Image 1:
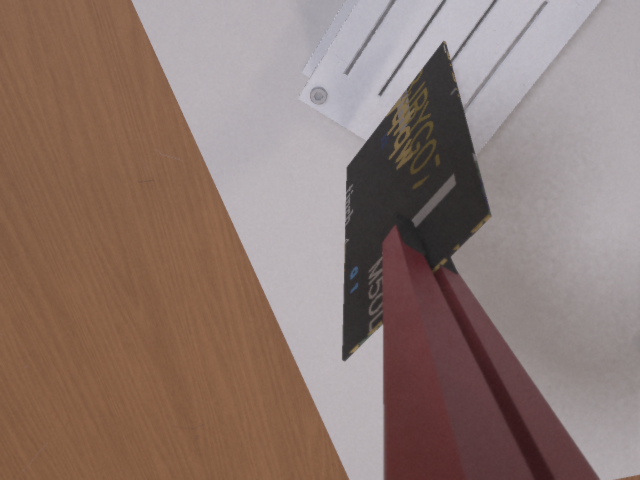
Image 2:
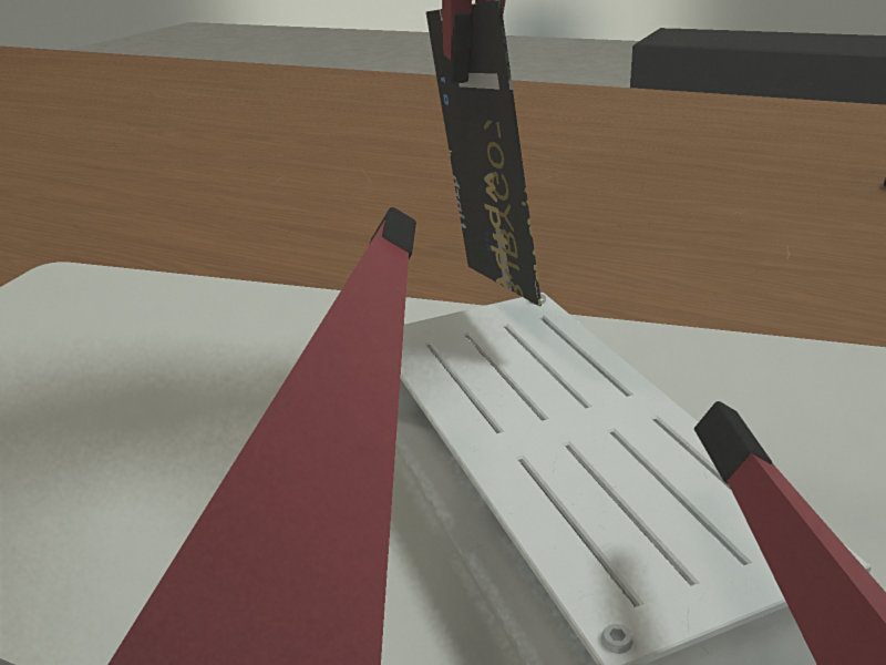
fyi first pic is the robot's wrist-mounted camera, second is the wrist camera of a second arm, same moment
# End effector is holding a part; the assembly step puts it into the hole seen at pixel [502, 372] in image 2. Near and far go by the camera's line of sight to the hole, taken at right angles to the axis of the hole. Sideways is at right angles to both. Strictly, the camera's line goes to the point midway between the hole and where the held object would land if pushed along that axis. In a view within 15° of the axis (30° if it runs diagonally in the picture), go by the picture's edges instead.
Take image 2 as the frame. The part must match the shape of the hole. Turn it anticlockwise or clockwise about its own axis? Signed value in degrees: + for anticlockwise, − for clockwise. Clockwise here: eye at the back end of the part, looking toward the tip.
0
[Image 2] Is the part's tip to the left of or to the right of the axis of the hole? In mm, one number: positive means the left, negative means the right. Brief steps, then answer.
Tip at [501, 285], hole at [502, 372]
Gap along the axis ≈ 16.7 mm
Pushed straight in, it lands at [502, 329]
Its miss has a component of 0.5 px to the right
Scale that way ≈ 3.1 px/mm
Offset = 0.5 / 3.1 = 0.2 mm
So: -0.2
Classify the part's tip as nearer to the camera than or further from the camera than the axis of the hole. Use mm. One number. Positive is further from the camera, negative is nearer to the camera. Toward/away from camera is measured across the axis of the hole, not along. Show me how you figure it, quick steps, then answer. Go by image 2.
Image 2: tip at [501, 285], hole at [502, 372]
Image 1: tip at [392, 108], hole at [460, 51]
Let g be the gap along the axis, d the offset away from image 2's camera, and s the offset to the right in image 2
s ≈ 0.2 mm
In image 2 it looks 28.7 mm out along the axis: 0.85 g + 0.53 d = 28.7
In image 1 it looks -27.1 mm across the axis (right is positive): -0.99 d + 0.11 s = -27.1
Solving: g = 16.7 mm, d = 27.4 mm
So: +27.4
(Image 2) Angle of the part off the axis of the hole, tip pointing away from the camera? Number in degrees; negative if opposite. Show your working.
If it were straight, the part would be seen about 64° from end-on
It's seen about 71° from end-on
Its back end leans 71 - 64 = 7° further from the camera, so its tip points nearer to the camera
So: -7
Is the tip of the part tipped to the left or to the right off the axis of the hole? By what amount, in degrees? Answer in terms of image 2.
8° right
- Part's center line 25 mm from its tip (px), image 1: [396, 149]
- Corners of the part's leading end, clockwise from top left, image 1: [440, 43], [443, 45], [350, 165], [348, 164]
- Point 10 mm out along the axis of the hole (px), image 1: [465, 58]
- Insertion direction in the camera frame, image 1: [0.02, -0.50, 0.87]
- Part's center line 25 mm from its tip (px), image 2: [490, 211]
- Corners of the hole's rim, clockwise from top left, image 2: [466, 335], [470, 334], [544, 416], [540, 417]
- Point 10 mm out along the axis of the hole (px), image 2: [501, 344]
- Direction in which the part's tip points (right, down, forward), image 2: [0.17, 0.91, 0.37]
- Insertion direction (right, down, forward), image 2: [0.04, 0.87, 0.49]
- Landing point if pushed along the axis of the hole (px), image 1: [388, 93]
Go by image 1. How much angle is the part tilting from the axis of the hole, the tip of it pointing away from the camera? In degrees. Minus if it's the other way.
-8
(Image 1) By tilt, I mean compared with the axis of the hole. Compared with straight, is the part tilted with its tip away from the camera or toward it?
It's tilted with its tip toward the camera.
